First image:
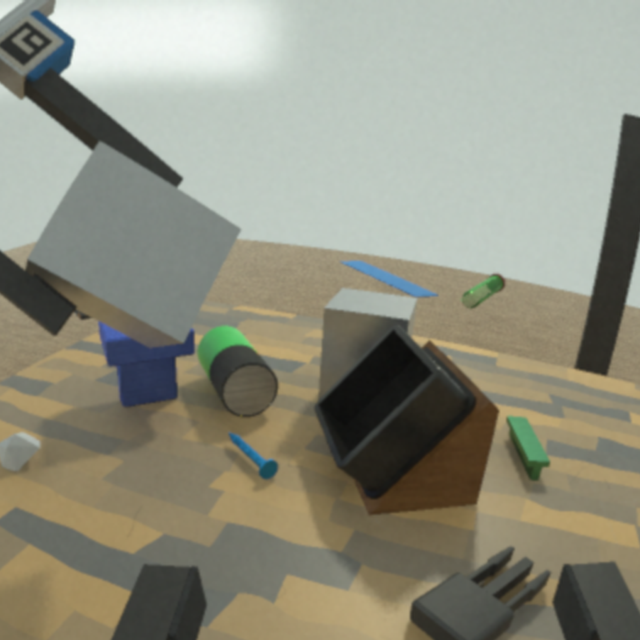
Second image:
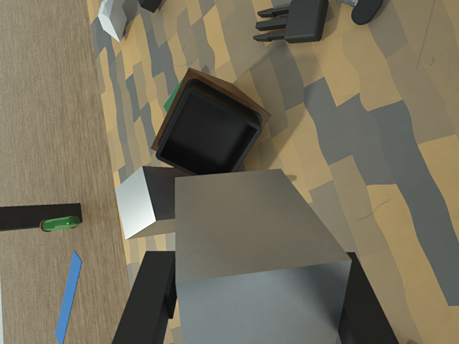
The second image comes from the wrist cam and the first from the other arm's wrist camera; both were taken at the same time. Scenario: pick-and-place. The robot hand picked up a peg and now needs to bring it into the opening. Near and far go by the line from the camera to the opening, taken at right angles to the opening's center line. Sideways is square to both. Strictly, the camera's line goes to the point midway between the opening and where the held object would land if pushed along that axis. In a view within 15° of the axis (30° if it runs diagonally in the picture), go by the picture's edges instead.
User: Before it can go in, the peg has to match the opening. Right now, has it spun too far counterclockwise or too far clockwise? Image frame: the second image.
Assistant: counterclockwise

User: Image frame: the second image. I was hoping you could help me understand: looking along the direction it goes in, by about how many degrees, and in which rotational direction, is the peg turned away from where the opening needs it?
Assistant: 30° counterclockwise

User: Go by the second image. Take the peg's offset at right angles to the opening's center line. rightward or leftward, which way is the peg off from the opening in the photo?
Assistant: rightward

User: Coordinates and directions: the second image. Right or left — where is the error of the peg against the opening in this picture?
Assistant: Right

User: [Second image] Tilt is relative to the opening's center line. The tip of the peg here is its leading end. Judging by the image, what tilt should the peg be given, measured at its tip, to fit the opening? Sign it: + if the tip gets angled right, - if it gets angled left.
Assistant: 9°

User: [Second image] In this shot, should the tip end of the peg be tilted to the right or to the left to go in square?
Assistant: It should be tilted to the right.

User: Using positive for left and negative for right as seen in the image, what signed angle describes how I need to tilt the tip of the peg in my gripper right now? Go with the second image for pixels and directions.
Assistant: -9°

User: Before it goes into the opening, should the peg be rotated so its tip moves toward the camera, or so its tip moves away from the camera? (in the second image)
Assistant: It should be rotated so its tip moves toward the camera.

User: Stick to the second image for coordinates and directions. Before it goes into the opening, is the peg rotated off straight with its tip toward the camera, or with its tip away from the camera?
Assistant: It's rotated with its tip away from the camera.
